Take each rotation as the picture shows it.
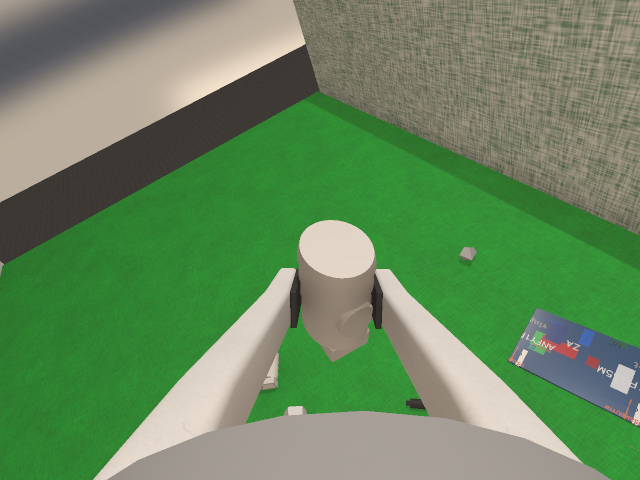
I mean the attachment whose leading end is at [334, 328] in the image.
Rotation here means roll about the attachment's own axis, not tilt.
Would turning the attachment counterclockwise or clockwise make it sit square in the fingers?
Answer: clockwise
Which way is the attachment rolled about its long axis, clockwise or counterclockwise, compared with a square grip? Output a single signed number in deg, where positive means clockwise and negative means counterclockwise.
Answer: -32
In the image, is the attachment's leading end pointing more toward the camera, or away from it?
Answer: away
